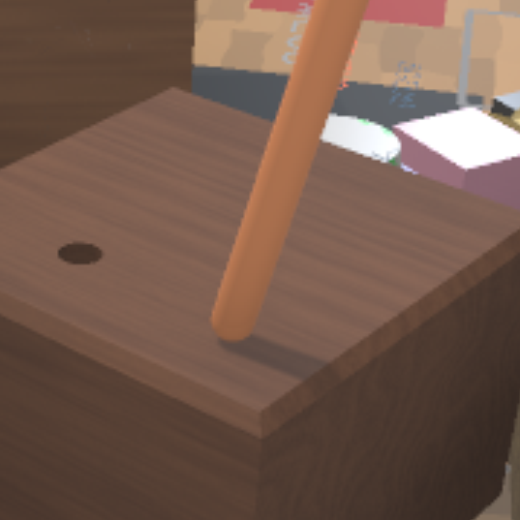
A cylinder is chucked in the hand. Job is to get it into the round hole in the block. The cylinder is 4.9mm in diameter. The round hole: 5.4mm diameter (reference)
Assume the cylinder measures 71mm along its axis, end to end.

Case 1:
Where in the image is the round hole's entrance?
(80, 253)
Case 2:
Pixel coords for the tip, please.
(227, 336)
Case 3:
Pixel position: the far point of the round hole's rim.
(81, 242)
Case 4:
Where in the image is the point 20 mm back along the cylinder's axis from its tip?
(277, 190)
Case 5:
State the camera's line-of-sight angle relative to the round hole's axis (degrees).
61.1
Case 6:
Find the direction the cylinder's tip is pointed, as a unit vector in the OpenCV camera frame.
[-0.20, 0.73, 0.65]
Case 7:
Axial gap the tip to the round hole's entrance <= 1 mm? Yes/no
yes
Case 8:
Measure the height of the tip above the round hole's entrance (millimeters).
0
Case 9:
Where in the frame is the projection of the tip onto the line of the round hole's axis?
(80, 251)
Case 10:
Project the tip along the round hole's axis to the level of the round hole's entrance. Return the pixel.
(227, 338)
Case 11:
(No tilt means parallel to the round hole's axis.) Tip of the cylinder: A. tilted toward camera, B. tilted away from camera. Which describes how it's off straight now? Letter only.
B
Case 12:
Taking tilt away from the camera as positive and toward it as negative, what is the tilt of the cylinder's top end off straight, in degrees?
-7.4°
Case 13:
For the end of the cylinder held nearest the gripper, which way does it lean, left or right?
right
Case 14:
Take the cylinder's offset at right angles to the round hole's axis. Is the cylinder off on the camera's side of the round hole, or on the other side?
the camera's side
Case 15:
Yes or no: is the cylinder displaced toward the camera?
Yes
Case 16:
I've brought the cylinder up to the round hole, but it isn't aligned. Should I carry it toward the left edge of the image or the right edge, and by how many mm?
The left edge, 17 mm
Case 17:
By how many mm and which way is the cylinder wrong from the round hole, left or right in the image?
17 mm right
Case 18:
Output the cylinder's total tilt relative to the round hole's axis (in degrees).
13.1
